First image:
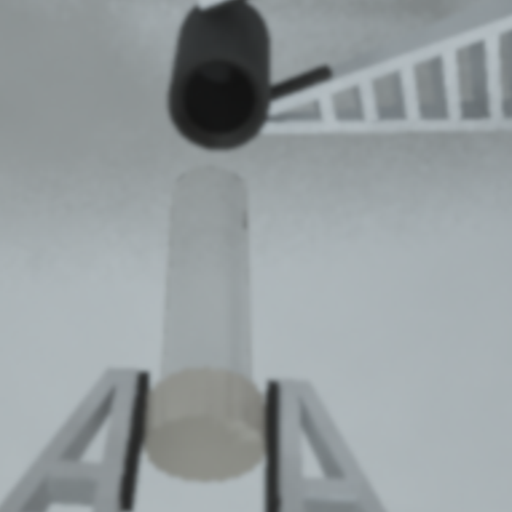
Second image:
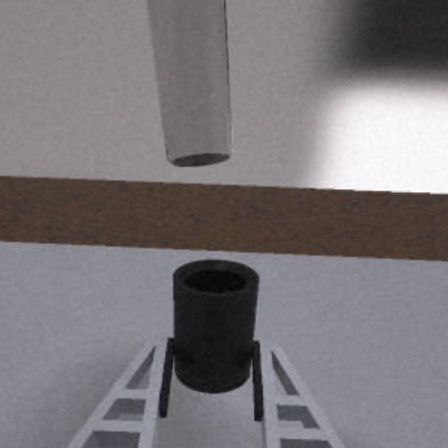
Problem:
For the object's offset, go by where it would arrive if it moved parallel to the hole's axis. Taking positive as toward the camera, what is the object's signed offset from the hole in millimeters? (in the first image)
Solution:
-4.6 mm
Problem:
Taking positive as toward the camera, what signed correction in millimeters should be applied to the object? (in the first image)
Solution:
+4.6 mm
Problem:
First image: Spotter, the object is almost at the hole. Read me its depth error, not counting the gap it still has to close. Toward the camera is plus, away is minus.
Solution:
-4.6 mm
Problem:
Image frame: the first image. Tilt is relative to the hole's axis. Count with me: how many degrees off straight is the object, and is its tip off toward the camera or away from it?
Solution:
5.8 degrees, toward the camera.
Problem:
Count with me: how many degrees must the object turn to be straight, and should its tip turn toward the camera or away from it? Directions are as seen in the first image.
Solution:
5.8 degrees, away from the camera.
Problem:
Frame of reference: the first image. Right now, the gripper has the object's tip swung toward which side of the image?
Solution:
Left
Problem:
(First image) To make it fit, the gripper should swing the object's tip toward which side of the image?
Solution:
Right
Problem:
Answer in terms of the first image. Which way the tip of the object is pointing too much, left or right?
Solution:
It points too much to the left.
